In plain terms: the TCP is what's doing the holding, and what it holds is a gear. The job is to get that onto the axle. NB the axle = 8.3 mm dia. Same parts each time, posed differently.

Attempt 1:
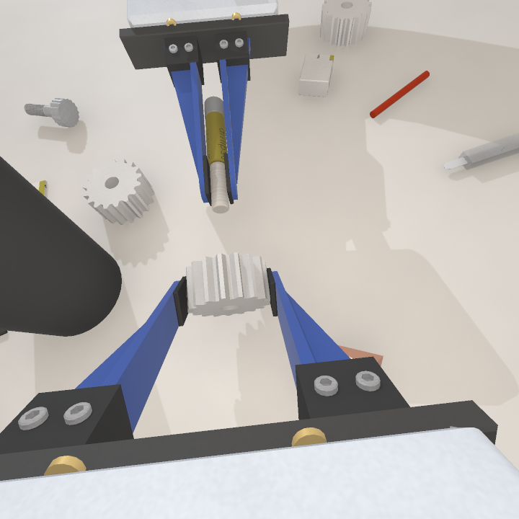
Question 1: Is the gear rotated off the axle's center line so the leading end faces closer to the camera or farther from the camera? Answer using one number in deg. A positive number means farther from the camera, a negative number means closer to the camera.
0

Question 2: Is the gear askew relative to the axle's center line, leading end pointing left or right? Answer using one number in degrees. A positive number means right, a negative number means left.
-2

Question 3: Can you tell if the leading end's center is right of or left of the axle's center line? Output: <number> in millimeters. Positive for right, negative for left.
0.9

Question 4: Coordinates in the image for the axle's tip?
[220, 209]

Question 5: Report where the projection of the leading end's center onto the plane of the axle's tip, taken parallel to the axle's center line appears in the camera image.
[222, 215]

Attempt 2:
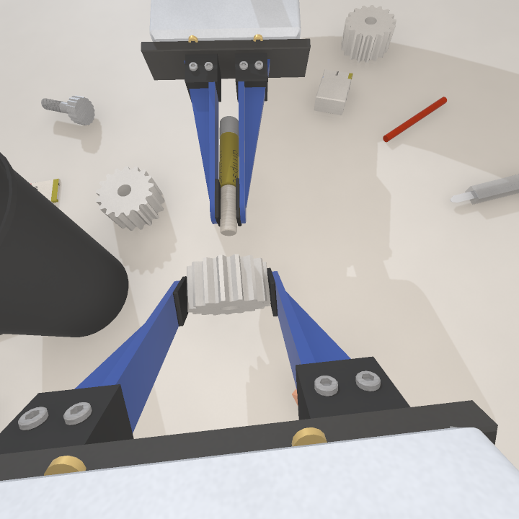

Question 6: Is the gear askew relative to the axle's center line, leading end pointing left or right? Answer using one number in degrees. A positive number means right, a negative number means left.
-4

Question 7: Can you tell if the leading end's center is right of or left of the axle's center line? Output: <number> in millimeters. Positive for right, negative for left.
-0.6

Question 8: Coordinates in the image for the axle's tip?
[228, 233]

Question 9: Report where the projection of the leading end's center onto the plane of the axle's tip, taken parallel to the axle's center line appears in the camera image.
[227, 229]

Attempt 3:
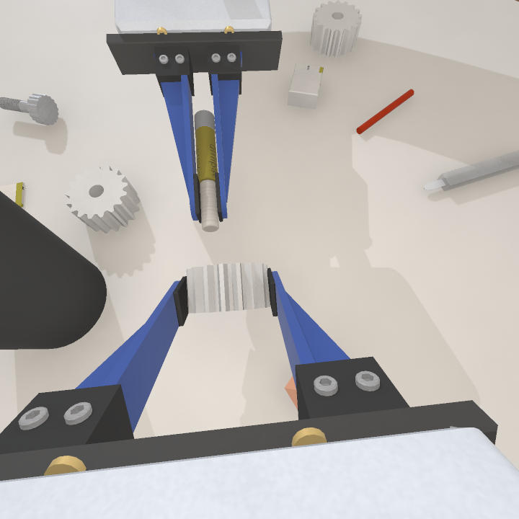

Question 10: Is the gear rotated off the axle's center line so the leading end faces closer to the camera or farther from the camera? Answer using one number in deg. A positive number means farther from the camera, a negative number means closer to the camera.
-11

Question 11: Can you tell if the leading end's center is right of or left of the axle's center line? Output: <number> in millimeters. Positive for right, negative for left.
6.6

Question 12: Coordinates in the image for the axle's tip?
[210, 229]

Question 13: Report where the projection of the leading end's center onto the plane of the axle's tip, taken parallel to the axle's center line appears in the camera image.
[224, 226]

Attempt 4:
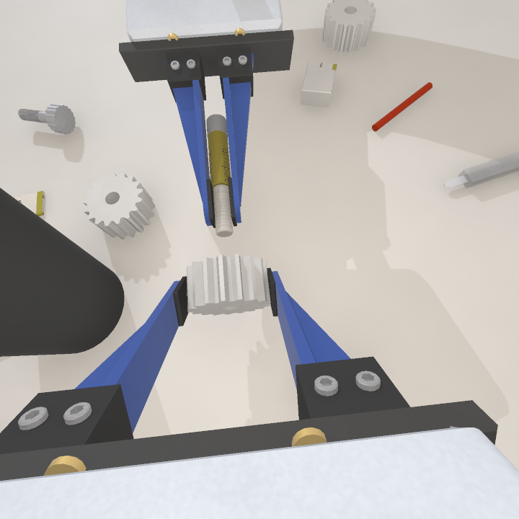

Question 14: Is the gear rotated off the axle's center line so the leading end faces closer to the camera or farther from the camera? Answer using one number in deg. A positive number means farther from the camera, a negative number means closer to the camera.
0

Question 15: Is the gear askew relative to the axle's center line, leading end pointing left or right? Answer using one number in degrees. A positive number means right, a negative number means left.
0

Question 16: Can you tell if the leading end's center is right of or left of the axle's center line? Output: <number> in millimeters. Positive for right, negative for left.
0.0

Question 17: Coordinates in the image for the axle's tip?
[224, 234]

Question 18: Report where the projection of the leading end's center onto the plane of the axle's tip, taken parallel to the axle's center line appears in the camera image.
[224, 234]

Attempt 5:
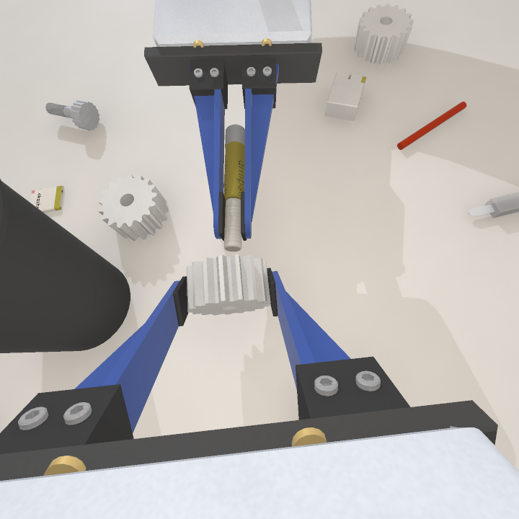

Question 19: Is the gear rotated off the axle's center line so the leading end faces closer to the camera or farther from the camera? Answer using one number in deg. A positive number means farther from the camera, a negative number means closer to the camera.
1

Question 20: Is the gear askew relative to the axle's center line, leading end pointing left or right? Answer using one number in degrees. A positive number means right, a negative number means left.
-6

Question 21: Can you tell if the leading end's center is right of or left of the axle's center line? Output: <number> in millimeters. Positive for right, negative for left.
-2.5

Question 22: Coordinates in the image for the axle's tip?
[232, 249]

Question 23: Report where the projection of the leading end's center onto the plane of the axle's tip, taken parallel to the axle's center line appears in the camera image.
[227, 249]

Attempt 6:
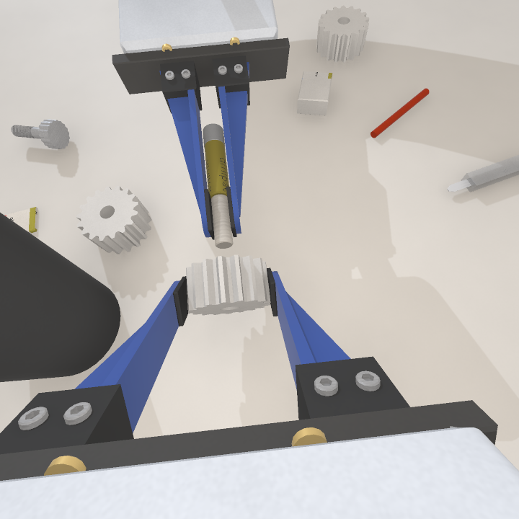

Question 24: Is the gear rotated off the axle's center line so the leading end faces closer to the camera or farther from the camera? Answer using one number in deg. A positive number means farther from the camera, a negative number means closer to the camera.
-4

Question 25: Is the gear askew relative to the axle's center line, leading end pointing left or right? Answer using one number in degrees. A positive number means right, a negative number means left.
0

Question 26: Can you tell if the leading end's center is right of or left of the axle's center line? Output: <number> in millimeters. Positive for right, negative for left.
0.0

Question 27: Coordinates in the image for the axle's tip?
[224, 245]

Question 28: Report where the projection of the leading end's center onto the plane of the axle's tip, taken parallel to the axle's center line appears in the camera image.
[224, 249]

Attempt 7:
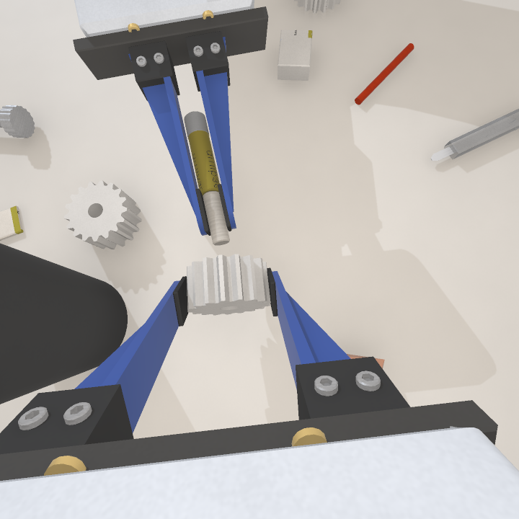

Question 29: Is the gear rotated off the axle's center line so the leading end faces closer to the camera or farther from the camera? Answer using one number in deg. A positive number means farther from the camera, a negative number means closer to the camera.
8

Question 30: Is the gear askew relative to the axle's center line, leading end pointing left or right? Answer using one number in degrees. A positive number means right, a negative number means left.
8

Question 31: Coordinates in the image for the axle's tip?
[221, 243]

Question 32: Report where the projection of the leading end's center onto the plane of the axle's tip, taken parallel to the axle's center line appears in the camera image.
[221, 242]

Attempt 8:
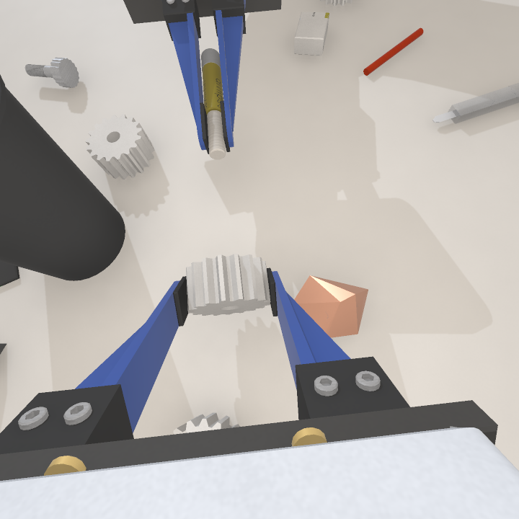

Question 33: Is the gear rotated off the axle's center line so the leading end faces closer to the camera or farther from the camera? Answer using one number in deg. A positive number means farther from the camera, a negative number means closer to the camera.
0

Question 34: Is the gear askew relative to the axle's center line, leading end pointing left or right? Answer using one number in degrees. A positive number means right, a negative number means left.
-1

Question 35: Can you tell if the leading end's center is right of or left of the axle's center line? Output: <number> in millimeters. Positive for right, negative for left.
0.4

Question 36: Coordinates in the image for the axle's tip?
[217, 155]

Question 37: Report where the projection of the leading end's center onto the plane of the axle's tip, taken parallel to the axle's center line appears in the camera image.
[218, 161]
